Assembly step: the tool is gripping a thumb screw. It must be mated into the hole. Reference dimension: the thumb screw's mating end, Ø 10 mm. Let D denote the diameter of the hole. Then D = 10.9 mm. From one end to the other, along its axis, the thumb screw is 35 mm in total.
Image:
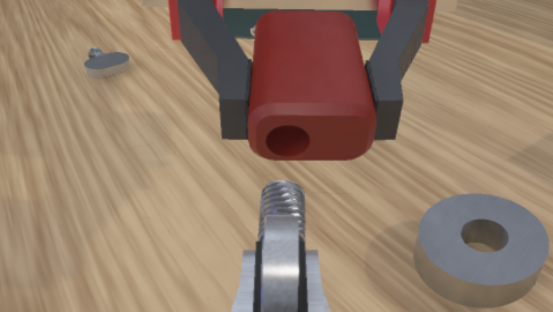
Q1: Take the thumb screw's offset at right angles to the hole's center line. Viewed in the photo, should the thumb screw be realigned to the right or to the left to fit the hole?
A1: Right

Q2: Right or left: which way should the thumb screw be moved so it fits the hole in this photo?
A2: right

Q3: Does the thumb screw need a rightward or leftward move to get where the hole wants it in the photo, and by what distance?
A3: Rightward, 1 mm
